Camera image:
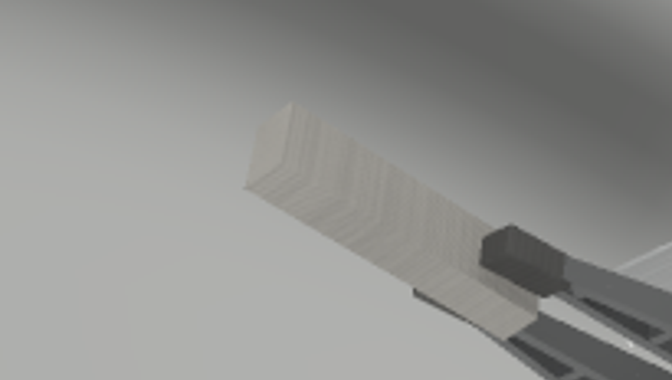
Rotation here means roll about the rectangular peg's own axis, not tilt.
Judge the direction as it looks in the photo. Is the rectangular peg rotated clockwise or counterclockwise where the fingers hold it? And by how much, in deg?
counterclockwise, 11 degrees
